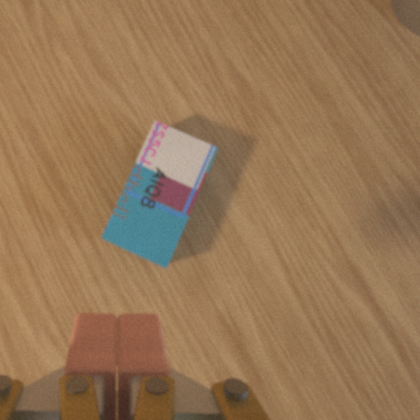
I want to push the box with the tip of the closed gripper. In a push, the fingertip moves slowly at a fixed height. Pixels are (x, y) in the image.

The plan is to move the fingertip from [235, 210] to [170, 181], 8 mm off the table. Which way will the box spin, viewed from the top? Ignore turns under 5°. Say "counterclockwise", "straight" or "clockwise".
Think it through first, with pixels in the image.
In the image, it goes mostly left.
The center of mass is at [158, 195].
The push's line passes above the center of mass.
Pushing left, above the center of mass, turns it counterclockwise.
Answer: counterclockwise
